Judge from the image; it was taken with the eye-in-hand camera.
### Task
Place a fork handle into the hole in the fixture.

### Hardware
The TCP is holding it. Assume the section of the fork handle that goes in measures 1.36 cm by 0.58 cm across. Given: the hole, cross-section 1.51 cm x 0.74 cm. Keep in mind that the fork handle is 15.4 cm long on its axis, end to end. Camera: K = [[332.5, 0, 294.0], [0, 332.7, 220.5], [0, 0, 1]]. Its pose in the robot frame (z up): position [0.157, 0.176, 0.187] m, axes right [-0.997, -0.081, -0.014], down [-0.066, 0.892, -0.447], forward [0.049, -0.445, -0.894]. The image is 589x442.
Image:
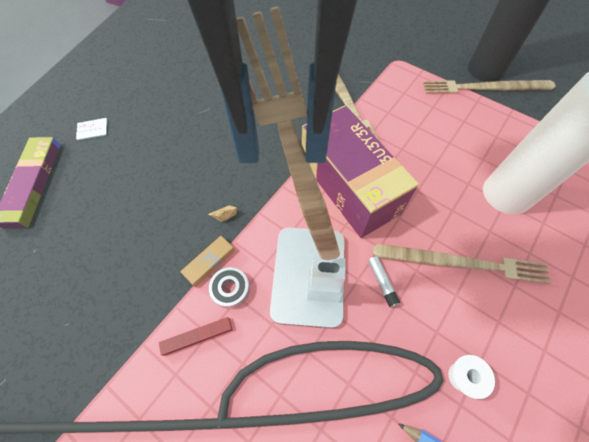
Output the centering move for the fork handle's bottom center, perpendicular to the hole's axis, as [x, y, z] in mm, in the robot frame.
[0.3, 2.6, 0.0]
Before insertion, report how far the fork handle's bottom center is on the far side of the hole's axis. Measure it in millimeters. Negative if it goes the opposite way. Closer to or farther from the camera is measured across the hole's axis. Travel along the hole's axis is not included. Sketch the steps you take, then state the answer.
Bottom at (330, 257), hole at (328, 267)
Gap along the axis ≈ 12.6 mm
Pushed straight in, it lands at (329, 263)
Its miss has a component of 3.6 px further from the camera
Scale that way ≈ 1.37 px/mm
Offset = 3.6 / 1.37 = 2.6 mm
Answer: 2.6
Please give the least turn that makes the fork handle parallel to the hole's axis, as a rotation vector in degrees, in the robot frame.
[-6, -14, 0]
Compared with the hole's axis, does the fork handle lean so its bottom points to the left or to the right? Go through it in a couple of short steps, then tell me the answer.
Bottom at (330, 257)
50 mm back along its center line: (316, 215)
If it were straight, that would be at (338, 224)
The difference has a component of 24.0 px to the left
At about 1.88 px/mm, that's 24.0 / 1.88 = 12.8 mm
Its tail end leans asin(12.8 / 50) = 15° that way, so its bottom points to the right
Answer: Right
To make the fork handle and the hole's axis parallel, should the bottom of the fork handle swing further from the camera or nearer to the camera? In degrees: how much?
Further, 4°
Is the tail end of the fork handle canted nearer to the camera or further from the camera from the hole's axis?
Further
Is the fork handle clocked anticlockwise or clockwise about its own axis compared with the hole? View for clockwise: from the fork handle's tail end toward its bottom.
Anticlockwise
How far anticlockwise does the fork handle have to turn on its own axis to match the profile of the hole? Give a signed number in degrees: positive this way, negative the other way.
-6
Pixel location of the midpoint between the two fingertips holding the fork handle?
(282, 155)
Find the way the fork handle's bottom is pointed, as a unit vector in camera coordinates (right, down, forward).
[0.24, 0.54, 0.80]
